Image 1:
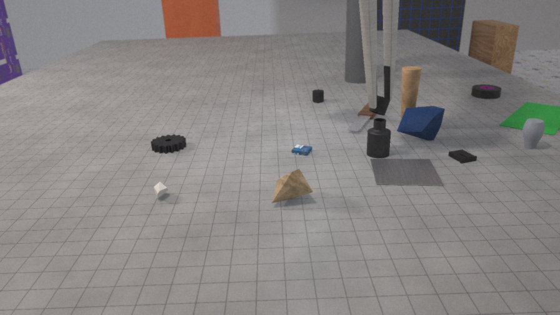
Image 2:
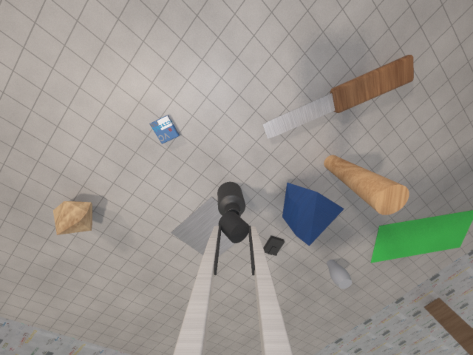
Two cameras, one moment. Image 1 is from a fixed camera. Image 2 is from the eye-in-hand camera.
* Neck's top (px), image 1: (379, 119)
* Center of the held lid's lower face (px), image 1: (376, 113)
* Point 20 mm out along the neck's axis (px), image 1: (381, 102)
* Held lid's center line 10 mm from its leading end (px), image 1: (379, 104)
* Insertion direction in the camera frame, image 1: [0.03, 0.92, 0.39]
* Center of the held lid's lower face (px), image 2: (227, 220)
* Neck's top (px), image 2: (233, 215)
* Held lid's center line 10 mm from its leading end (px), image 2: (234, 227)
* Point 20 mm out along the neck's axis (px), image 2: (235, 230)
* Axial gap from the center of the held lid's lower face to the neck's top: 8.9 mm
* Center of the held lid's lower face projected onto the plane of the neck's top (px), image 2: (227, 214)
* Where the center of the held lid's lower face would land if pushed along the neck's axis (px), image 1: (376, 120)
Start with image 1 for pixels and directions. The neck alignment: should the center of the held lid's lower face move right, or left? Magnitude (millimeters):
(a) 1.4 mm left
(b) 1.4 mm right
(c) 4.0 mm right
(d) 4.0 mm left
c
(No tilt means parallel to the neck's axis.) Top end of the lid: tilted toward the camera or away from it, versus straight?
Away
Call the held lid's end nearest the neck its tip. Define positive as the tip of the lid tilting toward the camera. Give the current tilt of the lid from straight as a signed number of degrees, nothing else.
23
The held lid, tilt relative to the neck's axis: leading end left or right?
Left
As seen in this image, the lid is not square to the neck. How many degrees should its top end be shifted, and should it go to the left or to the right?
17 degrees, to the left
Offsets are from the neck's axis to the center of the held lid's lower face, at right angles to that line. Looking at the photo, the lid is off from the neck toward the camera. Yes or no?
Yes
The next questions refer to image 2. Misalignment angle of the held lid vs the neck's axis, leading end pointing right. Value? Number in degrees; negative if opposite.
-28
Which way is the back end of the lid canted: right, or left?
It's canted right.
